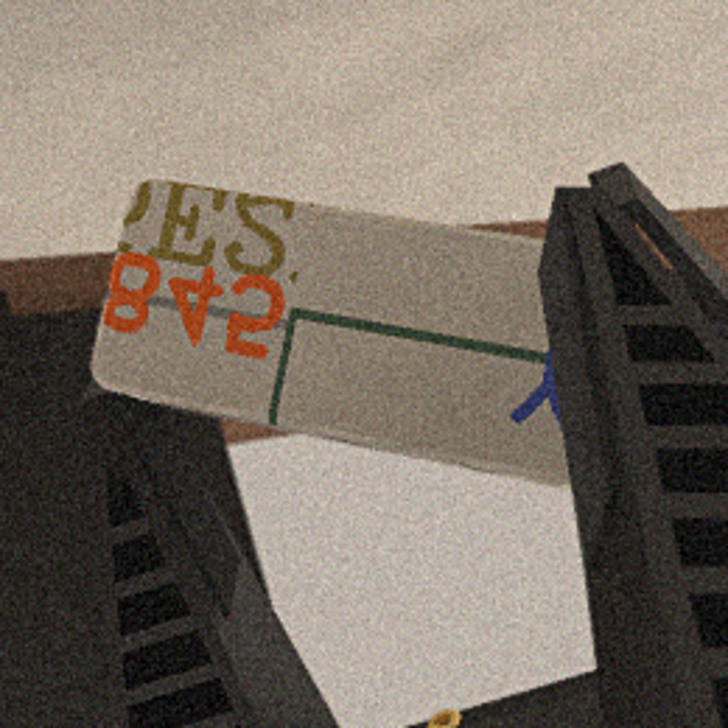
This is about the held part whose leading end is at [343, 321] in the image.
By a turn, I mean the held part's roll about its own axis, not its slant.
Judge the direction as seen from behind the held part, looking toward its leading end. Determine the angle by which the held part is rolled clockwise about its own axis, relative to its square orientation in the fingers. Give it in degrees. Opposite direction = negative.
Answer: -30
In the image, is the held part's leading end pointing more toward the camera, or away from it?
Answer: toward
